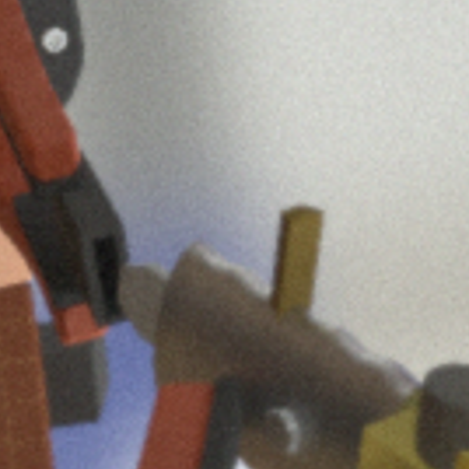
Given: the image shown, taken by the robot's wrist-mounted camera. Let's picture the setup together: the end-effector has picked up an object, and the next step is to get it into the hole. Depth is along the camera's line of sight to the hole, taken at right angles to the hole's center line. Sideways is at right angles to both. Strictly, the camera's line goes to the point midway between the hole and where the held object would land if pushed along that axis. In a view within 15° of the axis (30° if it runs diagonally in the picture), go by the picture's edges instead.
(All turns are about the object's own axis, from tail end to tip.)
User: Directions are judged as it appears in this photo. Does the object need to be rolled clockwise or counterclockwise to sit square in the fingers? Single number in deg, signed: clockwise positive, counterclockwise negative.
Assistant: -13
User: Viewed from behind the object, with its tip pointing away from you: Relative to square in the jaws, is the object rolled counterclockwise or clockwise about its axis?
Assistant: Clockwise
